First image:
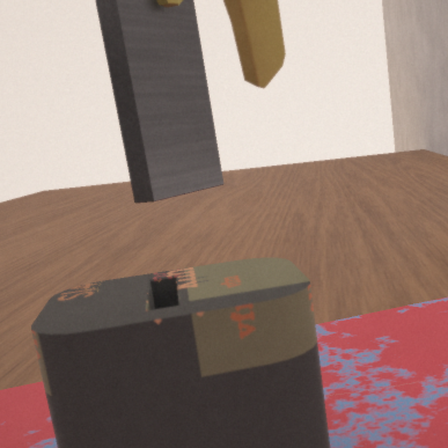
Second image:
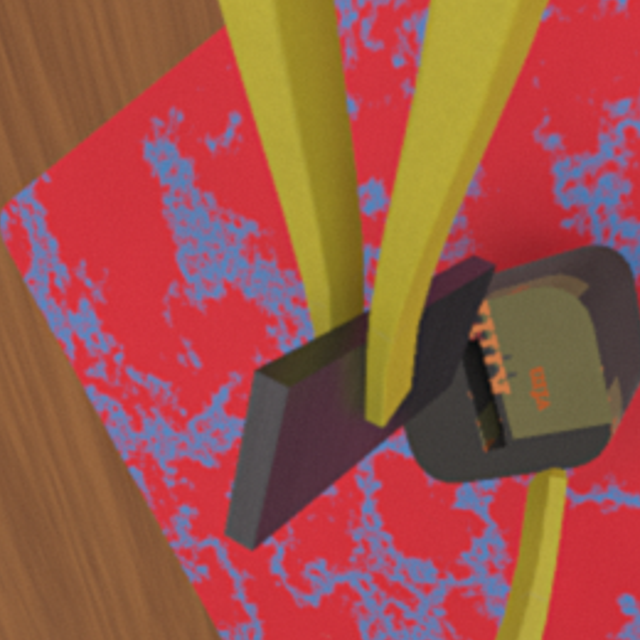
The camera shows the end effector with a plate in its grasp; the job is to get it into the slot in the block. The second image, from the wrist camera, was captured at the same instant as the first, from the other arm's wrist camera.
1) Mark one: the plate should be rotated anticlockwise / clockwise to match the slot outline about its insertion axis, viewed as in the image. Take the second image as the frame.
anticlockwise

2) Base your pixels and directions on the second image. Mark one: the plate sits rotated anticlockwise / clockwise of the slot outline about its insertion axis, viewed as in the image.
clockwise

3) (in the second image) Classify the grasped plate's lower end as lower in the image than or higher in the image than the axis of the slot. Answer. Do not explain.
higher

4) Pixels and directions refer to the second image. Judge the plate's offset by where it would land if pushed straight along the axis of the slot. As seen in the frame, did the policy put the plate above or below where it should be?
Above
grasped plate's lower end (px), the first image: (182, 193)
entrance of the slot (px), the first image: (163, 291)
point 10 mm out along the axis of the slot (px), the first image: (155, 246)
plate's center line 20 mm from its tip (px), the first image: (167, 110)
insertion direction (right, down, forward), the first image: [0.10, 0.97, 0.23]
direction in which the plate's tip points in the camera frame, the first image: [0.12, 0.97, 0.22]
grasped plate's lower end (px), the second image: (461, 323)
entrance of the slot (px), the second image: (482, 396)
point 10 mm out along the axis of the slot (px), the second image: (469, 409)
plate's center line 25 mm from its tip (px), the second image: (416, 355)
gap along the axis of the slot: 18.7 mm
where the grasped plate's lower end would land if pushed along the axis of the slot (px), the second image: (488, 303)
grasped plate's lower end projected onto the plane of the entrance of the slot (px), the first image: (194, 267)
